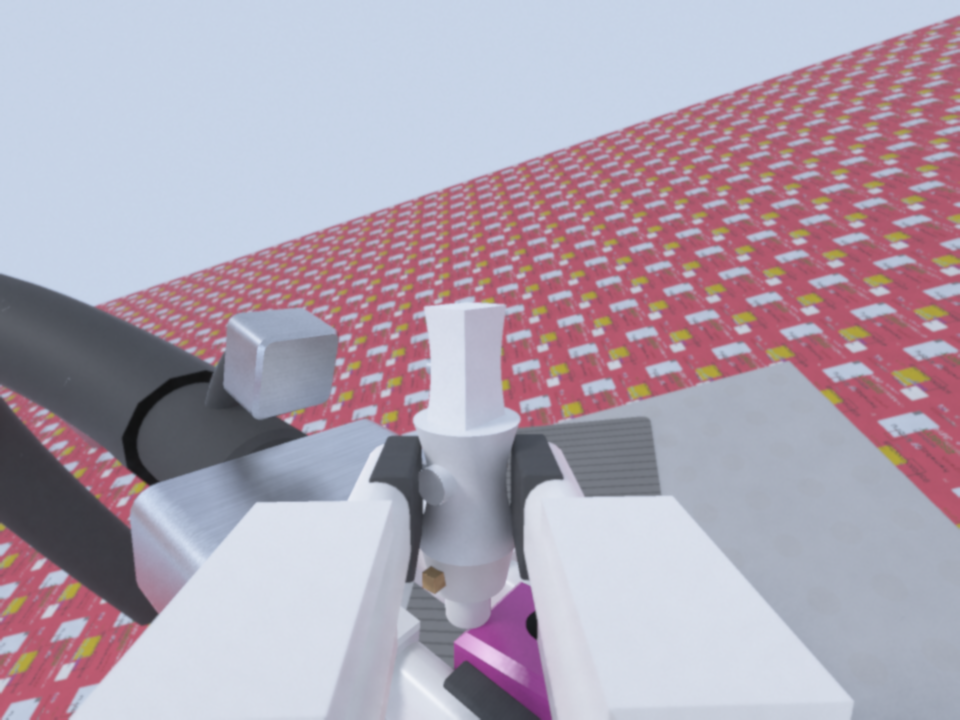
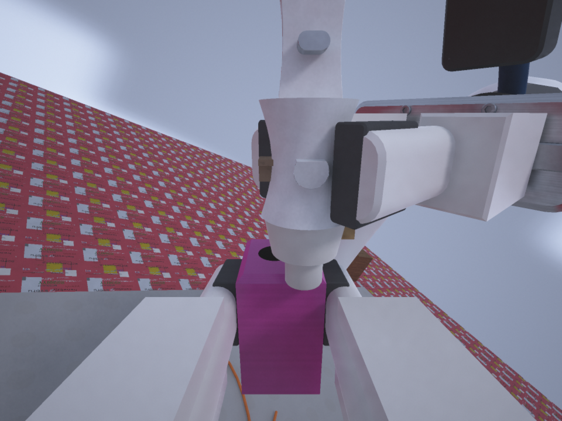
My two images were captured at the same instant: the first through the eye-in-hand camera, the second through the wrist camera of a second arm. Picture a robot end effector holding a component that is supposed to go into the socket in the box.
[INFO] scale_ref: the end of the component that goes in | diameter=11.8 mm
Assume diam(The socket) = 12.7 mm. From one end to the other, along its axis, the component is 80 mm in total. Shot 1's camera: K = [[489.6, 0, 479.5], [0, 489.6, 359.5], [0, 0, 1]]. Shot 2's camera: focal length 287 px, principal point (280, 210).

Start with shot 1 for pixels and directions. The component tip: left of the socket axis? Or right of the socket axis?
Left
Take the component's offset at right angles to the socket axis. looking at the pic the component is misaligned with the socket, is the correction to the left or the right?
to the right
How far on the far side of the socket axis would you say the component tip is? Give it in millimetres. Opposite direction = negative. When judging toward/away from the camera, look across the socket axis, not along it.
3
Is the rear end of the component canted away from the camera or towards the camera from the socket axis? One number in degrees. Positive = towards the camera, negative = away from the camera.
0
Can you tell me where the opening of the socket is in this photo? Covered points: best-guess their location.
(550, 625)
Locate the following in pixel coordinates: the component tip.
(468, 613)
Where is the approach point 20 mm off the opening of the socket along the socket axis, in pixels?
(552, 554)
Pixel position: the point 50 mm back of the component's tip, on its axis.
(467, 431)
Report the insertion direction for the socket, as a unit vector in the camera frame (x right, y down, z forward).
[0.00, 0.98, 0.20]
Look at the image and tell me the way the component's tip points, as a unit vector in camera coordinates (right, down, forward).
[0.00, 0.98, 0.20]
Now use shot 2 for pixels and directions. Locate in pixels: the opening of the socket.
(274, 252)
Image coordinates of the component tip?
(303, 280)
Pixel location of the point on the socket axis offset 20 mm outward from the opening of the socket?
(274, 202)
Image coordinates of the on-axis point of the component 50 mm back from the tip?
(307, 114)
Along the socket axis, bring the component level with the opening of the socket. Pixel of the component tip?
(303, 280)
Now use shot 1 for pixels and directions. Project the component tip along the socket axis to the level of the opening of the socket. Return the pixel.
(468, 613)
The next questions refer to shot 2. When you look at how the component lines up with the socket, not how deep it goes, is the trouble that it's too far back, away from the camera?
No
